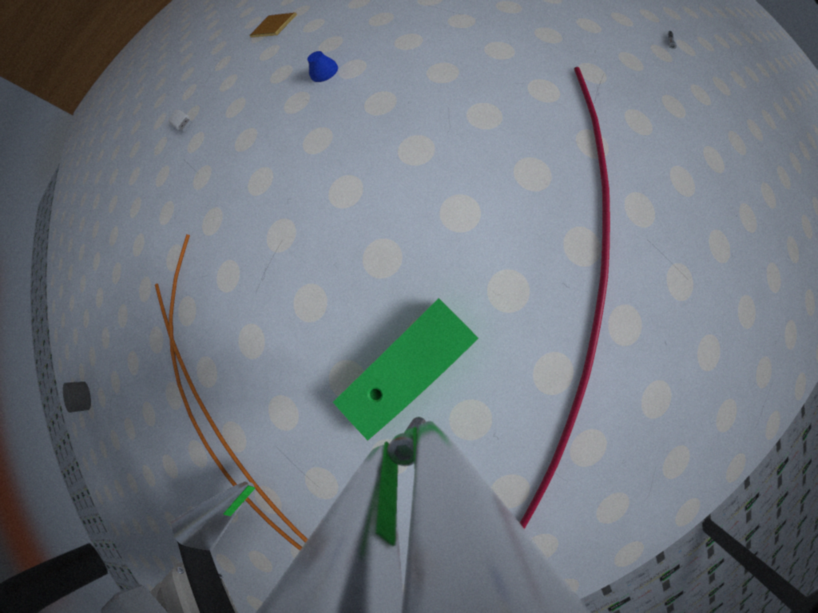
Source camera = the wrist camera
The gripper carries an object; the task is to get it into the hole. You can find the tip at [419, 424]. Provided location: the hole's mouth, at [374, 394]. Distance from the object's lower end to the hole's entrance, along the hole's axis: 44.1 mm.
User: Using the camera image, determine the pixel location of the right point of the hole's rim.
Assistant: [380, 395]
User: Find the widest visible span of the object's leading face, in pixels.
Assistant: 16 px
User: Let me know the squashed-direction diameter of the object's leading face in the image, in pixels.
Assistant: 14 px
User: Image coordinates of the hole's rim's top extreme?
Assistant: [374, 388]
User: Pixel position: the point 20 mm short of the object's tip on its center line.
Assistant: [407, 445]
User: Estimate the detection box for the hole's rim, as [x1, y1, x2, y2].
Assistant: [369, 388, 380, 400]
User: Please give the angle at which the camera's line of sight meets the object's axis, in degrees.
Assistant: 18°
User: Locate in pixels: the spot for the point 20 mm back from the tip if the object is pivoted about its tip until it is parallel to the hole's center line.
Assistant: [407, 445]
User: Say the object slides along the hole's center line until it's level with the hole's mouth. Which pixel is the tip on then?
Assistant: [434, 396]
